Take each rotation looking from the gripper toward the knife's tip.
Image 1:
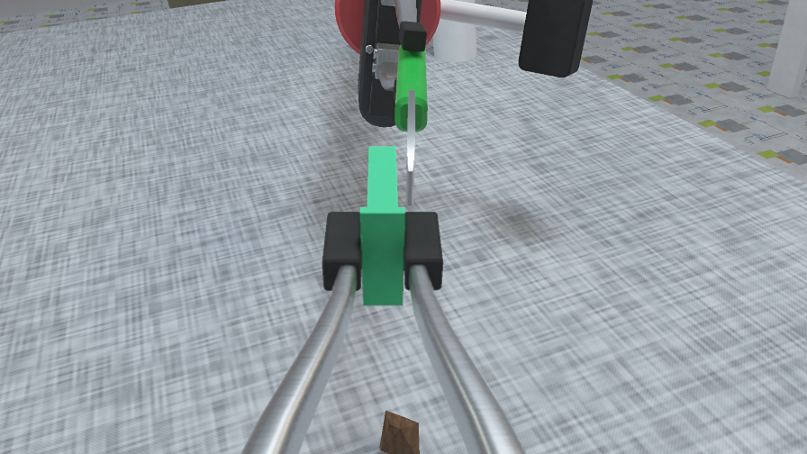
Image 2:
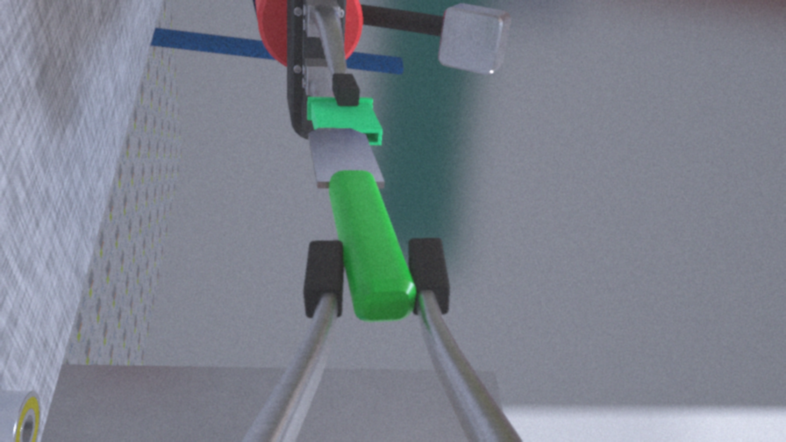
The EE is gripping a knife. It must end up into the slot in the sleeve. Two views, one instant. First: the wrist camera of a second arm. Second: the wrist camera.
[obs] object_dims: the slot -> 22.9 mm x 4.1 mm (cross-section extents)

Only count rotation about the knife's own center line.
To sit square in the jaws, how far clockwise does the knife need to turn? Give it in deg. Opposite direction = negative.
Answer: -5
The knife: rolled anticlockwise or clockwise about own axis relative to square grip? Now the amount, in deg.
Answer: 5° clockwise
